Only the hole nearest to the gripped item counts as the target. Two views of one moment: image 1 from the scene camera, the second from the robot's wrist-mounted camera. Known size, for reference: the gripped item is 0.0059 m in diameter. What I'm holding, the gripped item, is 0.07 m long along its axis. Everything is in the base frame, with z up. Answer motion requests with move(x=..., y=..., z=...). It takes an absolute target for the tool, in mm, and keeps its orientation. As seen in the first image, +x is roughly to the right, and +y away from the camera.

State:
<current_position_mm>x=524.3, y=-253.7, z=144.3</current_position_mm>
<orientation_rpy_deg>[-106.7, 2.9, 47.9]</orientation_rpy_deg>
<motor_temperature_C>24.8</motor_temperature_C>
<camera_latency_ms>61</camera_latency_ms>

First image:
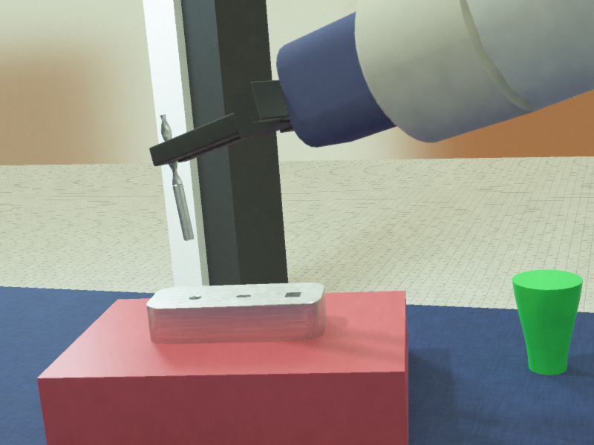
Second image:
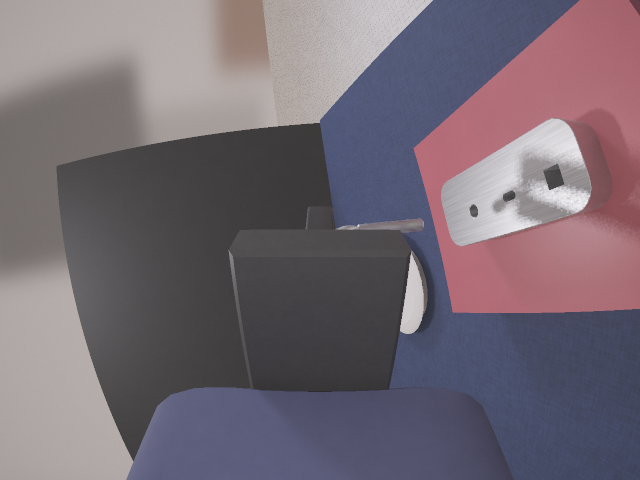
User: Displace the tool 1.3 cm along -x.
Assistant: move(x=511.3, y=-253.7, z=144.3)
